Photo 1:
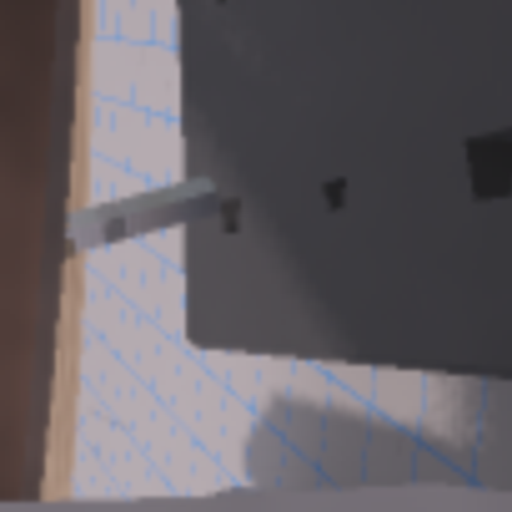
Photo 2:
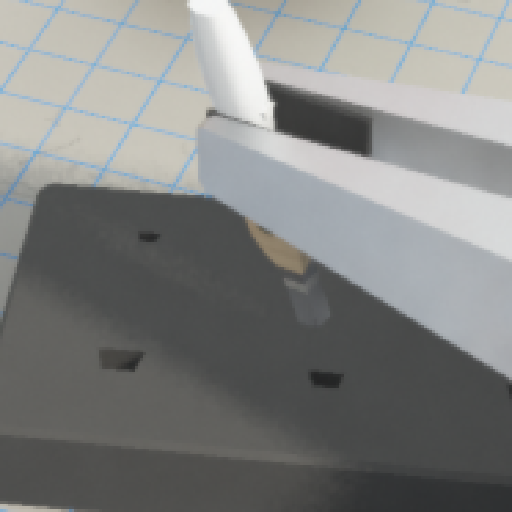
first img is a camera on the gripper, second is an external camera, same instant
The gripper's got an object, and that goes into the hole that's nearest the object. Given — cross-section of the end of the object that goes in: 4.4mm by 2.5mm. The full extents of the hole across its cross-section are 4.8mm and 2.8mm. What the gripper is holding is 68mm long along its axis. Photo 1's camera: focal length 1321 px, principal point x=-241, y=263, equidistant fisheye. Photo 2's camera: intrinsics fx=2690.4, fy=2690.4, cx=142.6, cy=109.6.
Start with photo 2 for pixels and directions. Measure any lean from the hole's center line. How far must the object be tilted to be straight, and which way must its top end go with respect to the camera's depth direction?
14 degrees, top end away from the camera

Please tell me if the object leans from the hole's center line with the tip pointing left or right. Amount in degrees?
11 deg right

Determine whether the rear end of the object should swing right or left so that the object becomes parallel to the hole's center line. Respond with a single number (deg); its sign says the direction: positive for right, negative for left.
11

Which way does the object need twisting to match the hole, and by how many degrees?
Counterclockwise, 22°

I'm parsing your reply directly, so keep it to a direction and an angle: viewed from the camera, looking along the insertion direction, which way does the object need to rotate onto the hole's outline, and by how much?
counterclockwise 22°

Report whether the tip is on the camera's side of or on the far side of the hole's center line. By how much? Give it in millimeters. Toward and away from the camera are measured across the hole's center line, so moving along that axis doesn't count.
0 mm
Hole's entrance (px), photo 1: x=334, y=196
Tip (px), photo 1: x=214, y=195
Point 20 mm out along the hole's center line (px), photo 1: x=130, y=193
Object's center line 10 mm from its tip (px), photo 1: x=111, y=223
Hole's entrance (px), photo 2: x=325, y=379
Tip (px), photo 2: x=312, y=318
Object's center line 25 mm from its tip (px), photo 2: x=278, y=214
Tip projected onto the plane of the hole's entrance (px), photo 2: x=311, y=377
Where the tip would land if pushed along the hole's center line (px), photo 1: x=326, y=196
